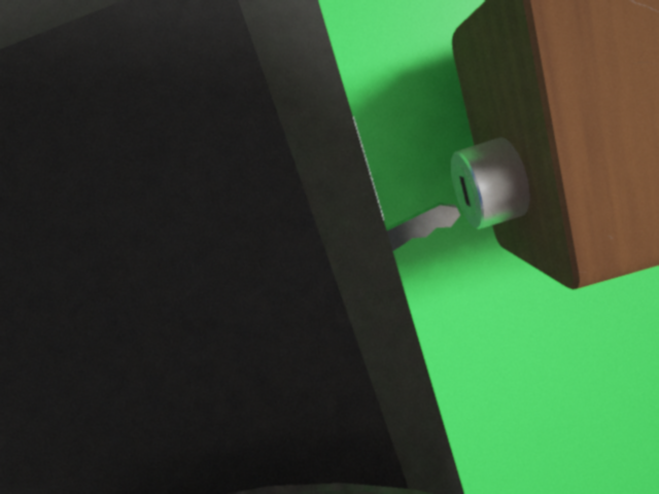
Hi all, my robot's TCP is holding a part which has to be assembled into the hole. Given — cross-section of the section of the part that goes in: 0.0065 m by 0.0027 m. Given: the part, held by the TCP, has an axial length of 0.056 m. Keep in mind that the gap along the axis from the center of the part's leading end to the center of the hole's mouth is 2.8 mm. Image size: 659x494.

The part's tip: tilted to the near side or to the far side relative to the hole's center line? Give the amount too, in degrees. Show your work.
Tip at [457, 209]
10 mm back along its center line: [418, 228]
If it were straight, that would be at [416, 223]
The difference has a component of 1.3 px to the far side
At about 0.59 px/mm, that's 1.3 / 0.59 = 2.2 mm
Its tail end leans asin(2.2 / 10) = 13° that way, so its tip points to the near side
Final answer: Near side, 13 degrees
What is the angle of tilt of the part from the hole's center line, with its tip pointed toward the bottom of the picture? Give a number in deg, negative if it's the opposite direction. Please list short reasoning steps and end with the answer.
Tip at [457, 209]
10 mm back along its center line: [418, 228]
If it were straight, that would be at [416, 223]
The difference has a component of 6.0 px toward the bottom of the picture
At about 4.18 px/mm, that's 6.0 / 4.18 = 1.4 mm
Its tail end leans asin(1.4 / 10) = 8° that way, so its tip points toward the top of the picture
Final answer: -8
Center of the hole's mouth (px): [465, 191]
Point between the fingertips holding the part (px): [329, 269]
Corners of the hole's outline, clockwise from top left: [459, 175], [463, 176], [471, 207], [466, 204]
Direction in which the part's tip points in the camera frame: [0.85, -0.42, -0.31]
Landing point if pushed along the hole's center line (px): [469, 206]
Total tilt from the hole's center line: 15 degrees
